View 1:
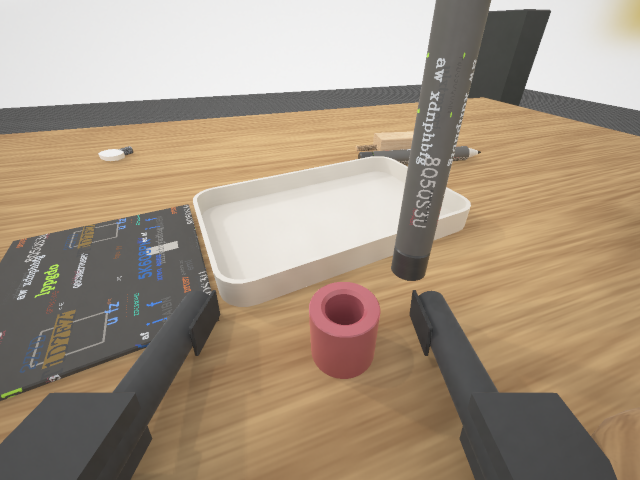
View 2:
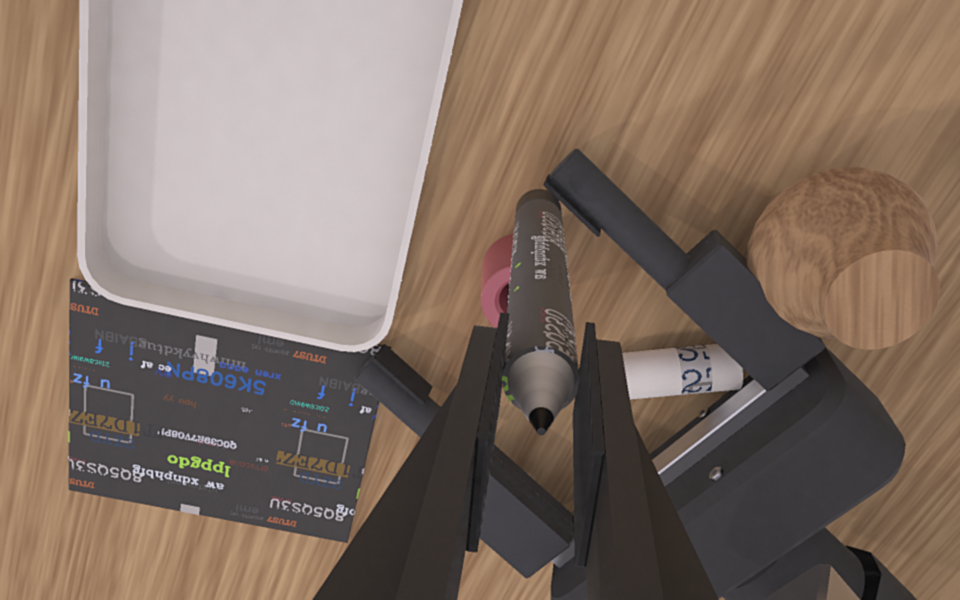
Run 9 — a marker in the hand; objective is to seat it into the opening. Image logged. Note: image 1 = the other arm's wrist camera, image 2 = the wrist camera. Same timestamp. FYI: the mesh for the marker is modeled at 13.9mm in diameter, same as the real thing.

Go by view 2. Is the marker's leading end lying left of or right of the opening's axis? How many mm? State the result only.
Right, 8 mm
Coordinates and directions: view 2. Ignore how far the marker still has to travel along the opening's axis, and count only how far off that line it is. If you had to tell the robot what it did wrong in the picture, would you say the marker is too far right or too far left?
I'd say it's too far right.
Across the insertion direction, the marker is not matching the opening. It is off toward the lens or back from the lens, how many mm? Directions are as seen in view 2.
Toward the lens, 31 mm.
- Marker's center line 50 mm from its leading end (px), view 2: (539, 266)
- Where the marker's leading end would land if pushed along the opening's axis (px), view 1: (407, 273)
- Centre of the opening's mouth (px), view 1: (344, 306)
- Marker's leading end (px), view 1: (407, 272)
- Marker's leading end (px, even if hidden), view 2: (538, 210)
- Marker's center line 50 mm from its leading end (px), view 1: (432, 151)
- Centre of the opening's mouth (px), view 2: (521, 301)
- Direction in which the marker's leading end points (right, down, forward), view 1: [-0.04, 0.87, 0.49]
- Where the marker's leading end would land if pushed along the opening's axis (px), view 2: (538, 209)
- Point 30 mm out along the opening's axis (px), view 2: (524, 349)
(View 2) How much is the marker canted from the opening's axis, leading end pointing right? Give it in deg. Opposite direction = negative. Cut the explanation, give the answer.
2
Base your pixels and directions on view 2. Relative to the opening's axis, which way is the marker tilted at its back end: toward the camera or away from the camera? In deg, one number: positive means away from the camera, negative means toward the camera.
-5
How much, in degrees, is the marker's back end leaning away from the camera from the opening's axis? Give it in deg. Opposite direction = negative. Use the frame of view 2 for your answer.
-5
